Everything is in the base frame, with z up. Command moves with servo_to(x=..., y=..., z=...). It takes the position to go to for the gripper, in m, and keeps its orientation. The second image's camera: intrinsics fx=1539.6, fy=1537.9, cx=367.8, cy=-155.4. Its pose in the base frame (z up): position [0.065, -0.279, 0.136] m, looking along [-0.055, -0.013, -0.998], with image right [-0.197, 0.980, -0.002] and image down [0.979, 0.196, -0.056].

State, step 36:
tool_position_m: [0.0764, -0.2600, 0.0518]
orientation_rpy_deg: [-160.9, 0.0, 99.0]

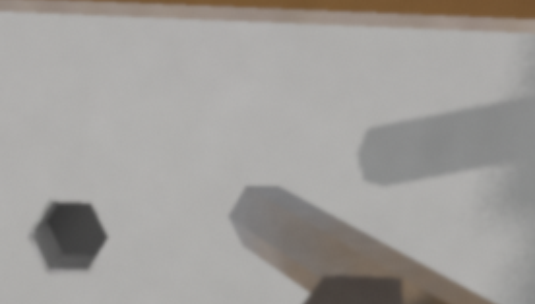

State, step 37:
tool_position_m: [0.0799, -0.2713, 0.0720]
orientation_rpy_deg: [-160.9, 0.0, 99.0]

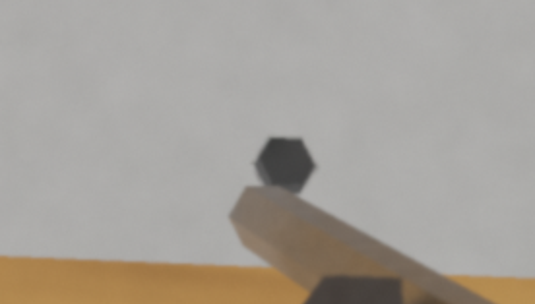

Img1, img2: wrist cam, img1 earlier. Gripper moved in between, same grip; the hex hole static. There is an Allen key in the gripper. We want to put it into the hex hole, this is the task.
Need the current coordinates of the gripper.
[0.0799, -0.2713, 0.0720]
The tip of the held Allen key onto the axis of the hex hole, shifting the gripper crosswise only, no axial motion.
servo_to(x=0.0814, y=-0.2711, z=0.0720)
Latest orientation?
[-160.9, 0.0, 99.0]
